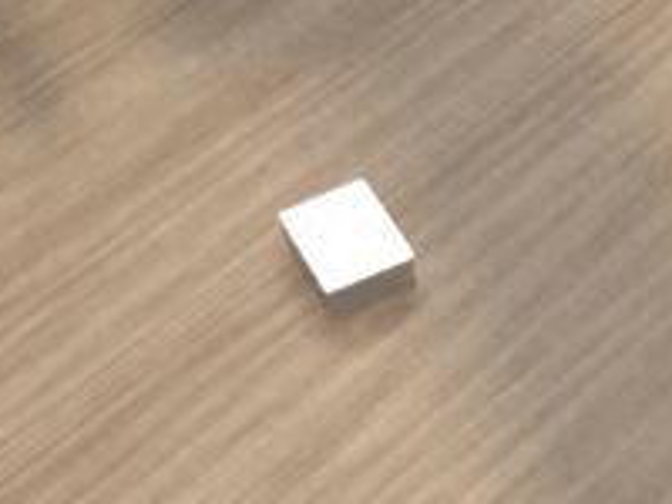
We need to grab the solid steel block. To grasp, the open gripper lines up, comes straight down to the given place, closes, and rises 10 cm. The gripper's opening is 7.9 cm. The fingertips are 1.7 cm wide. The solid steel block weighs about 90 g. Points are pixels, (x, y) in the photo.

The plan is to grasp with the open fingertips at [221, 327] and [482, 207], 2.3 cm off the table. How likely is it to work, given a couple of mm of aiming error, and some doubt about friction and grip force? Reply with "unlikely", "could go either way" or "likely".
unlikely
